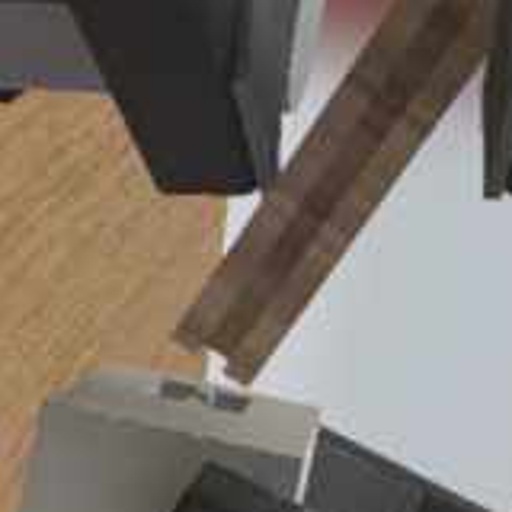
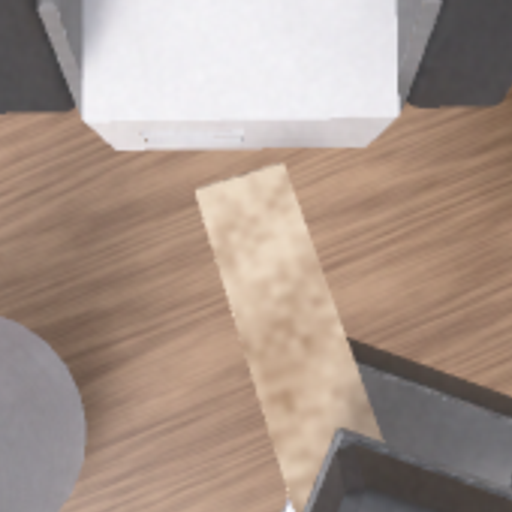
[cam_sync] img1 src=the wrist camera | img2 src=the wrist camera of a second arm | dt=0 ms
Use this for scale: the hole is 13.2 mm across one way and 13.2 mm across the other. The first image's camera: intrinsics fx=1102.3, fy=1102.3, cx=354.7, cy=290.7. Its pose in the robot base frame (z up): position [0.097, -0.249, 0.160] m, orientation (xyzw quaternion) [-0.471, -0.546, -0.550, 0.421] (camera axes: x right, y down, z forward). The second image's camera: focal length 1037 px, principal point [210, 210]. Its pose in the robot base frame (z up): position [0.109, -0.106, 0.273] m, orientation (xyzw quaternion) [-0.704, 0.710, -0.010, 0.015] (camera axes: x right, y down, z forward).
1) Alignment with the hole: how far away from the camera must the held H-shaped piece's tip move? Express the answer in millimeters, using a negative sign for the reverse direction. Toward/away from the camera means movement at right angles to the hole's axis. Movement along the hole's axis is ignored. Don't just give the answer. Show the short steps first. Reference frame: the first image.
The first image: tip at [217, 349], hole at [199, 395]
The second image: tip at [242, 193], hole at [193, 137]
Let g be the gap along the axis, d the offset away from the first image's camera, and s the offset to the right in the first image
s ≈ 1.0 mm
In the first image it looks 6.3 mm out along the axis: 0.98 g + 0.18 d = 6.3
In the second image it looks 6.3 mm across the axis (right is positive): -0.98 d - 0.18 s = 6.3
Solving: g = 7.6 mm, d = -6.6 mm
Answer: 6.6
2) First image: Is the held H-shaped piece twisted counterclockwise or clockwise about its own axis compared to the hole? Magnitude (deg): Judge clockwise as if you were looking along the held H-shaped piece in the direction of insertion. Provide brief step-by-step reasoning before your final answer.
Across its tip, its midline runs from [184, 326] to [251, 371]
Matched to the hole, that would run from [184, 326] to [250, 371]
So it's rolled about 2° counterclockwise
Answer: 2 deg counterclockwise
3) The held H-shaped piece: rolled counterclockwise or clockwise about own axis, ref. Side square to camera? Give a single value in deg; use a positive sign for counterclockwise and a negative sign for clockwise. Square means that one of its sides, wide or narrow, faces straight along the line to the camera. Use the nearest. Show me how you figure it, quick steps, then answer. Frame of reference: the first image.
Across its tip, its midline runs from [184, 326] to [251, 371]
Square to the camera, that would run from [184, 326] to [250, 371]
So it's rolled about 1° counterclockwise
Answer: 1
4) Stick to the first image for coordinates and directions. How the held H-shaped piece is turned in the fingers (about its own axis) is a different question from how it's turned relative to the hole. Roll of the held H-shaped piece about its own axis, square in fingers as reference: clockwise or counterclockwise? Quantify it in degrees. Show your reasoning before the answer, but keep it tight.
Across its tip, its midline runs from [184, 326] to [251, 371]
Square in the fingers, that would run from [183, 328] to [251, 369]
So it's rolled about 6° clockwise
Answer: 6 deg clockwise
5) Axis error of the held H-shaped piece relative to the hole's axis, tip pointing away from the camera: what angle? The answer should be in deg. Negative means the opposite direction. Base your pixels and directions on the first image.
20
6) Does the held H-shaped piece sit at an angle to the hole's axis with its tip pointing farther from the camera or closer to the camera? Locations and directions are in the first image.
farther
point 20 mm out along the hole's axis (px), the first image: [231, 250]
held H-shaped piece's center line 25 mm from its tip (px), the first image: [323, 195]
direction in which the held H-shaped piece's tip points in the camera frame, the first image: [-0.56, 0.76, 0.33]
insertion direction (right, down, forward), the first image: [-0.22, 0.97, 0.06]
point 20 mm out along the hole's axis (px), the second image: [194, 289]
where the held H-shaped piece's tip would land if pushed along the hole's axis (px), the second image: [241, 134]
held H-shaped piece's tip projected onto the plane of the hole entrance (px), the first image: [205, 405]
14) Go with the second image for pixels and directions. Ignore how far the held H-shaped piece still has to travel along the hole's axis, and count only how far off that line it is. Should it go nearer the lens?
No
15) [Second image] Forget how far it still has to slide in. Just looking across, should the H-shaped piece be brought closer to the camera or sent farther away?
farther away
